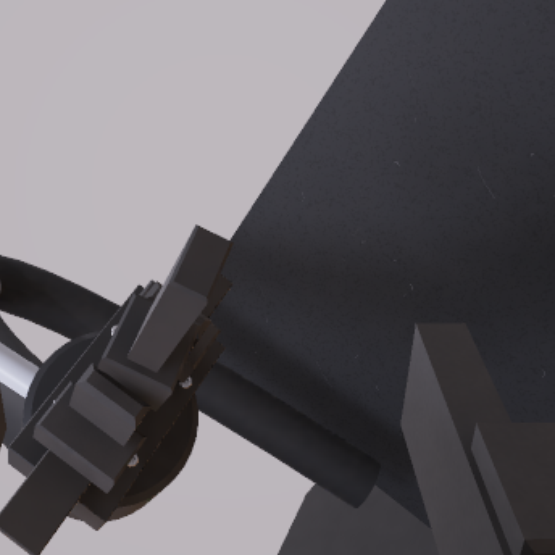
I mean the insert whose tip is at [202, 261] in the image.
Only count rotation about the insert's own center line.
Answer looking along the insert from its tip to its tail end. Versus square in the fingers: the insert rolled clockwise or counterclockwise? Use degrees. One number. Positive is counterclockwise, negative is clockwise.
12

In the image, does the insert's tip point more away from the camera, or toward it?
toward

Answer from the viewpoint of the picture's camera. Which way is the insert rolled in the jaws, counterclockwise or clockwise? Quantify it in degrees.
counterclockwise, 12 degrees

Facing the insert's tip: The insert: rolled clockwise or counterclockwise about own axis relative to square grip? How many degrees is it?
counterclockwise, 12 degrees

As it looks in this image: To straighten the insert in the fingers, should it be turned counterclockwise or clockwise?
clockwise
